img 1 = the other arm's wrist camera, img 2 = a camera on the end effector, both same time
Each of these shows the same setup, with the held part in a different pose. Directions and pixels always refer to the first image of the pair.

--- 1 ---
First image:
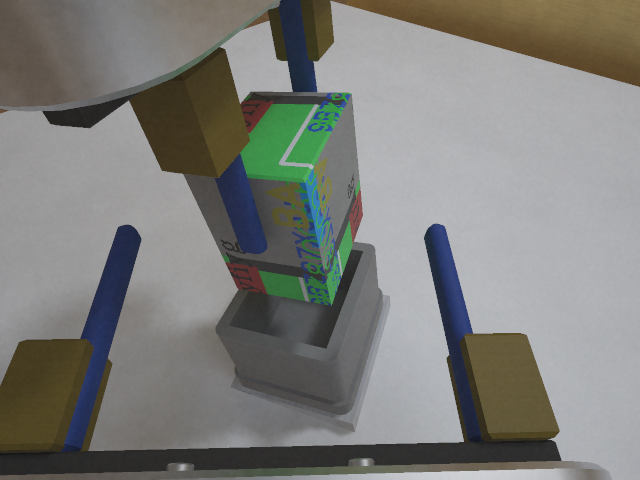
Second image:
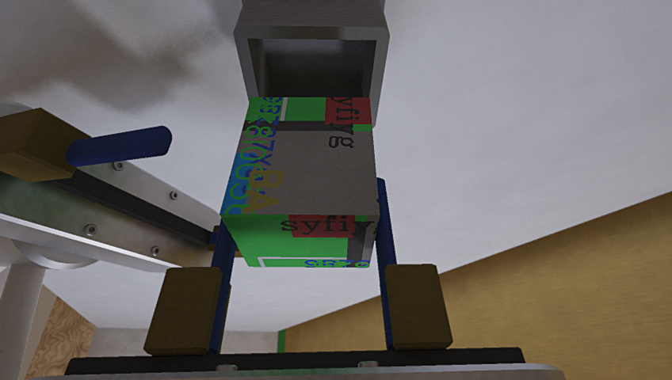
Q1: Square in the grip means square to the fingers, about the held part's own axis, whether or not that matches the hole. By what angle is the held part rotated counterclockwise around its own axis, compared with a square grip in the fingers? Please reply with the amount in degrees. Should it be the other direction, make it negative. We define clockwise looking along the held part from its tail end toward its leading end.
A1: +1.7

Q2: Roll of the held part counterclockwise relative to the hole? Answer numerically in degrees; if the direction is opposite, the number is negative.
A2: +1.7
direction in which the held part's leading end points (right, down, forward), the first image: [0.14, 0.69, 0.71]

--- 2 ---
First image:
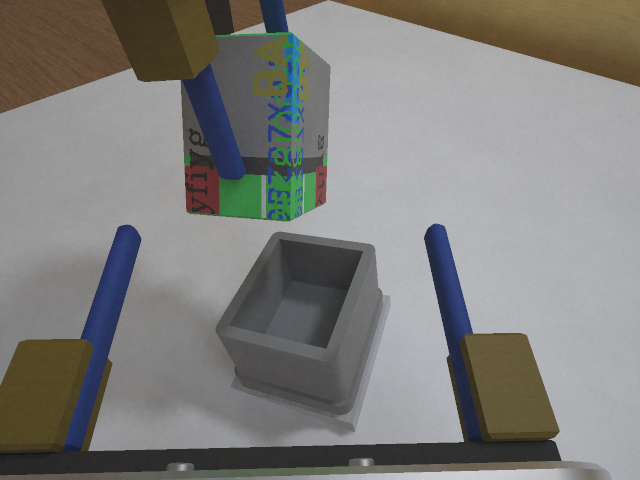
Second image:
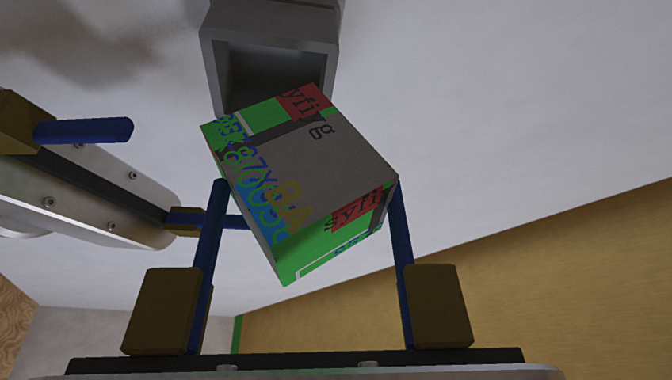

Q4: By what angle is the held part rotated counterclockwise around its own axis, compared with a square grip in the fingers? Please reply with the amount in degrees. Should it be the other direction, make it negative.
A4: -0.8

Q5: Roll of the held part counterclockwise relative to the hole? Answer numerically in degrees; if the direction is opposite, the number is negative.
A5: +6.9
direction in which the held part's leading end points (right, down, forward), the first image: [-0.03, 0.97, 0.22]

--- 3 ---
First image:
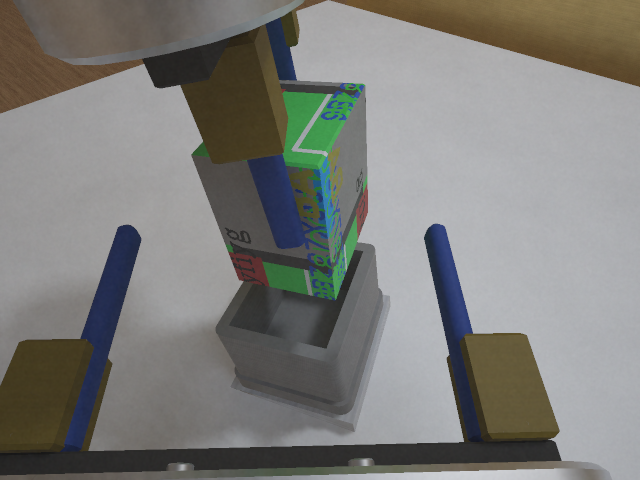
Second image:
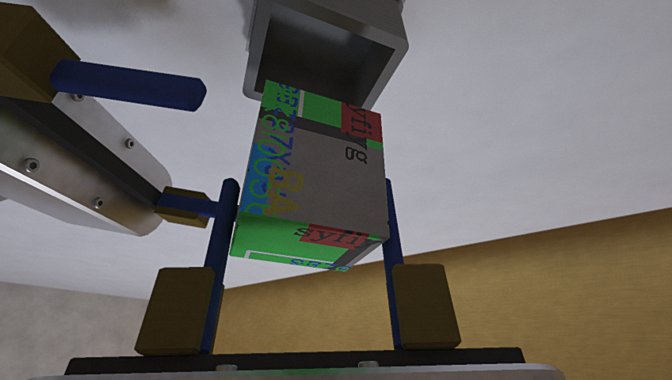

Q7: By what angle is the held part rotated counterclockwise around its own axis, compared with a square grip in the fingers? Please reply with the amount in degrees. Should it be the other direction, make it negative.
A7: -18.7

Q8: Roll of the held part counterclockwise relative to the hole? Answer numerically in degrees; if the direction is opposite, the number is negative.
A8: +1.1
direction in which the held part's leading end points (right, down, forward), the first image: [0.10, 0.70, 0.71]

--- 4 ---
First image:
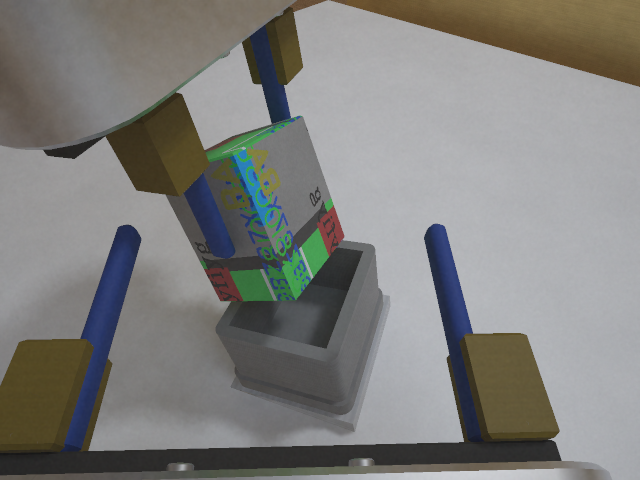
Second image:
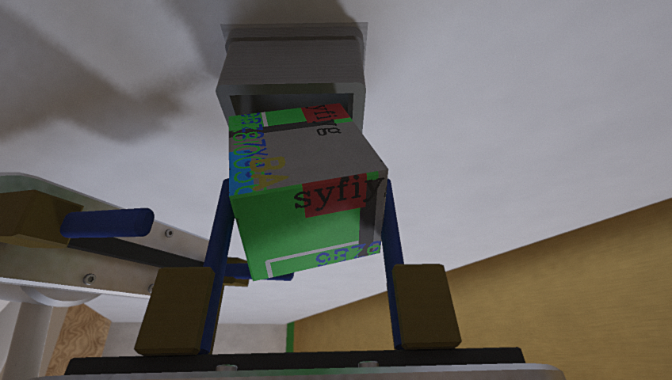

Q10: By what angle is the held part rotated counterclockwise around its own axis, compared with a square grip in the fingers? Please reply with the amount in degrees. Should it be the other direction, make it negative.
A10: +2.1

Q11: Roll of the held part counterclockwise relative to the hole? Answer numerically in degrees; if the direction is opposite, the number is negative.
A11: -1.7
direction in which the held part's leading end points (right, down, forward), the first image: [0.33, 0.87, 0.38]

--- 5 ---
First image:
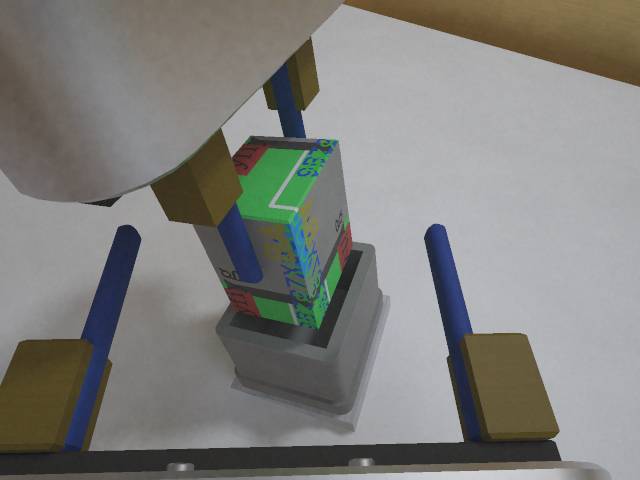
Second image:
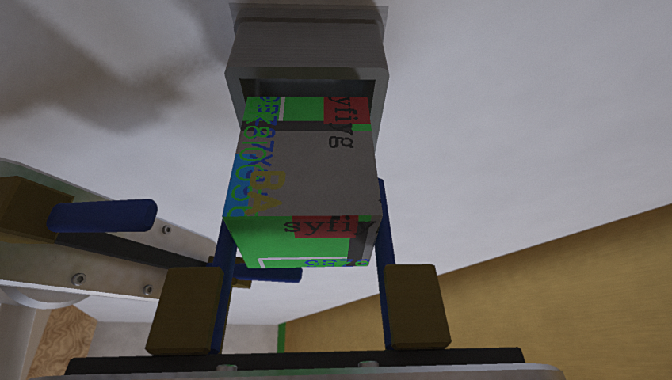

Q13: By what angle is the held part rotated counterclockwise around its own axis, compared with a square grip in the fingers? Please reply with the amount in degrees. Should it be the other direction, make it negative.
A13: 0.0

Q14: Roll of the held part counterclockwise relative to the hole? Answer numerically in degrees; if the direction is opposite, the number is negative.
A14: 0.0
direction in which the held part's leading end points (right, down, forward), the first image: [0.15, 0.72, 0.68]

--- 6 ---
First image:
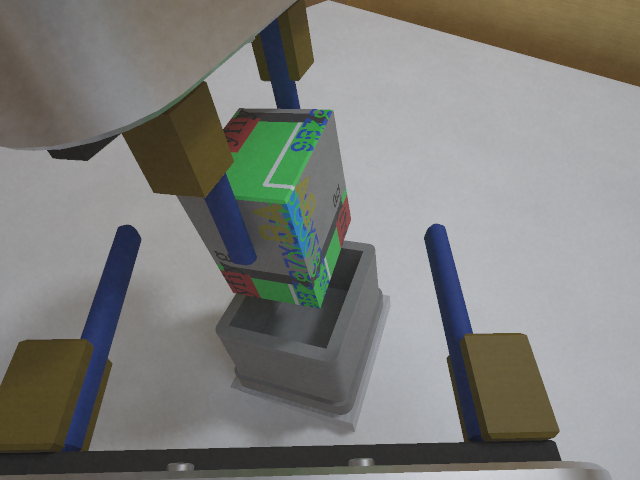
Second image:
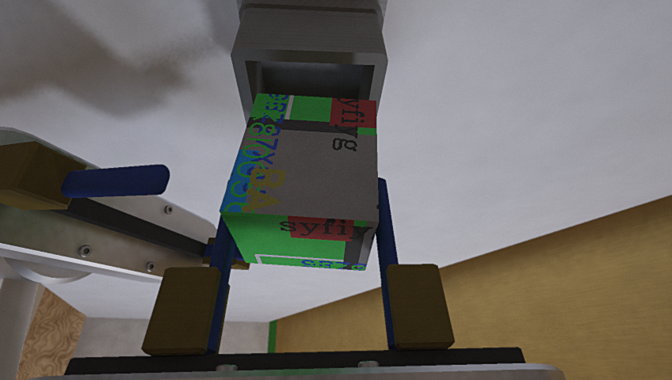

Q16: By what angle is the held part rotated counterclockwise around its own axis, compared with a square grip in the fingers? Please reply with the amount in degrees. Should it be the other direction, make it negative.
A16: 0.0

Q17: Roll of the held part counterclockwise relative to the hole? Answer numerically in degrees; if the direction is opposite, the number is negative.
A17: +1.6
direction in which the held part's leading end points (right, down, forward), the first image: [0.17, 0.66, 0.74]
